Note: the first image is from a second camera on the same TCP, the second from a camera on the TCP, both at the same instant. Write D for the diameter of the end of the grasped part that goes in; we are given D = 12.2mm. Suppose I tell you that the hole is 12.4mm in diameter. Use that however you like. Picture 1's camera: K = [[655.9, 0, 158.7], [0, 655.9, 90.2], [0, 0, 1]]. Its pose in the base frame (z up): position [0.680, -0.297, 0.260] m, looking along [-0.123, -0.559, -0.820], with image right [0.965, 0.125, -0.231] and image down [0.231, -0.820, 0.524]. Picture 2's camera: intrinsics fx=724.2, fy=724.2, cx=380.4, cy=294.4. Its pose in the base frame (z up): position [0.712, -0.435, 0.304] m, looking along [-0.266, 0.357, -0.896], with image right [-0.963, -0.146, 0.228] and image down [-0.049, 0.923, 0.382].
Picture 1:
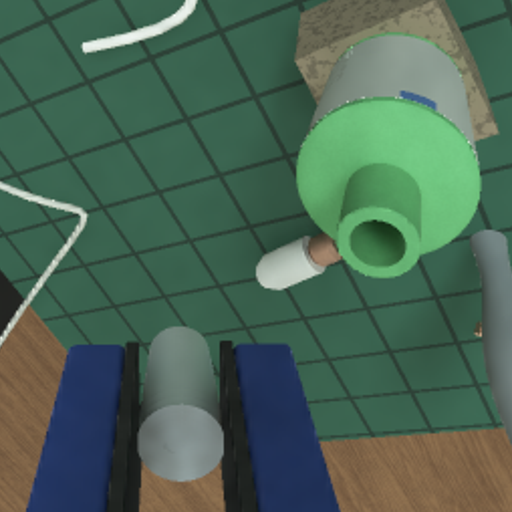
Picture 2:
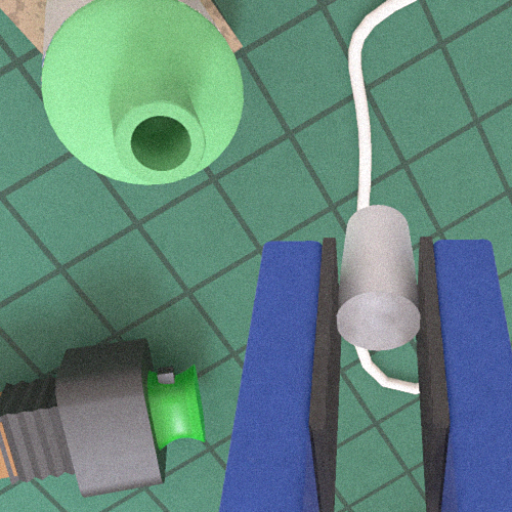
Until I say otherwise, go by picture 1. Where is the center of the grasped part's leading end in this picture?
(179, 353)
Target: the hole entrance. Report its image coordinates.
(377, 244)
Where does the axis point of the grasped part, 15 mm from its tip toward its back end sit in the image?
(180, 410)
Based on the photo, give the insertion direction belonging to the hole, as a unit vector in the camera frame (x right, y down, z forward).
[0.35, -0.33, 0.88]
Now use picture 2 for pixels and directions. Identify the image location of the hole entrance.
(161, 144)
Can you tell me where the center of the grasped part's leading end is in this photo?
(377, 229)
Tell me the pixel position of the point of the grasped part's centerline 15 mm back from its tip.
(378, 289)
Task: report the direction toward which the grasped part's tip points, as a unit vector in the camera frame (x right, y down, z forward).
[-0.01, -0.69, 0.72]
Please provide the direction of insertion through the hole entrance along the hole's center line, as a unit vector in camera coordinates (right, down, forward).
[-0.34, -0.54, 0.77]
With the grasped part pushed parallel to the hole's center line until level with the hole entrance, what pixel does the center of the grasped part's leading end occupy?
(304, 128)
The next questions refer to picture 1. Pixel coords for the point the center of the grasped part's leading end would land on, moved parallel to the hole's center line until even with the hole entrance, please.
(243, 217)
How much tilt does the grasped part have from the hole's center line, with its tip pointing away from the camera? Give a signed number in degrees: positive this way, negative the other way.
13
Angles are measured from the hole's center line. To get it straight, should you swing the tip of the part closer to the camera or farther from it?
closer
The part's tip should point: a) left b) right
b
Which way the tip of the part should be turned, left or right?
It should be turned to the right.
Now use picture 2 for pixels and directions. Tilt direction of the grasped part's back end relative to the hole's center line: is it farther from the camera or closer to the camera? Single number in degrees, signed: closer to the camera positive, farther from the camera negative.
-2
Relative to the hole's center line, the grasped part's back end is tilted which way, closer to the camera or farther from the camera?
Farther
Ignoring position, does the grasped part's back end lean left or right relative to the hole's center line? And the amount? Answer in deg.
21° left
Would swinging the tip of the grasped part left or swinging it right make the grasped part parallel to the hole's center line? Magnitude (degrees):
21° left
